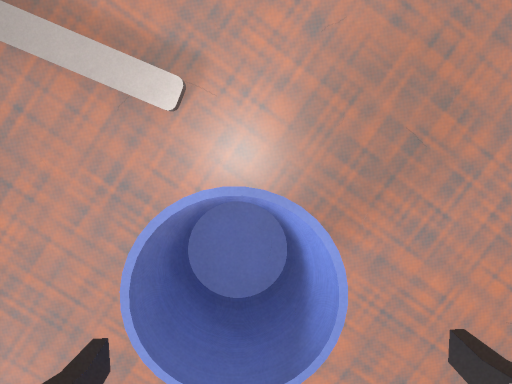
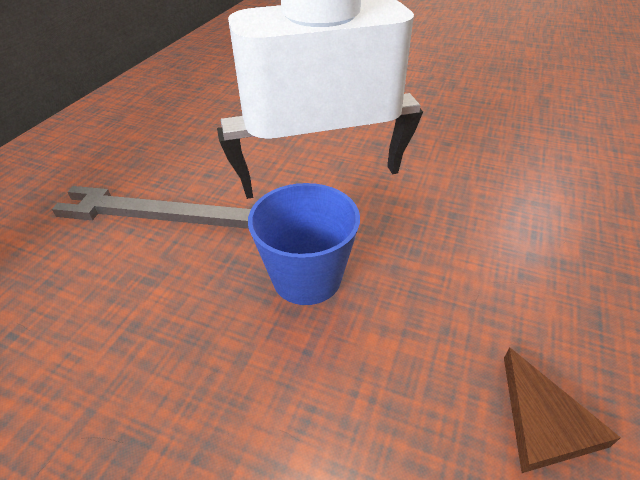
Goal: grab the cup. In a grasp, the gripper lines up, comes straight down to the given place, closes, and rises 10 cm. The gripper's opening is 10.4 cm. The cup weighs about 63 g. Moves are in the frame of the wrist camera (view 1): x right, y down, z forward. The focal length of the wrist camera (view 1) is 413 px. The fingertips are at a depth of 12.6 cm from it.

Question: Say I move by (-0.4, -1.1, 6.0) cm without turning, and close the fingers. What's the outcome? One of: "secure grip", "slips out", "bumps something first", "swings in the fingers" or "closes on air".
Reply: bumps something first

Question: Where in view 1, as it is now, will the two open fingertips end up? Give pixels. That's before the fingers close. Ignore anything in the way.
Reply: (147, 278) and (377, 273)

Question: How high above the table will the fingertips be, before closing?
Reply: 4.5 cm
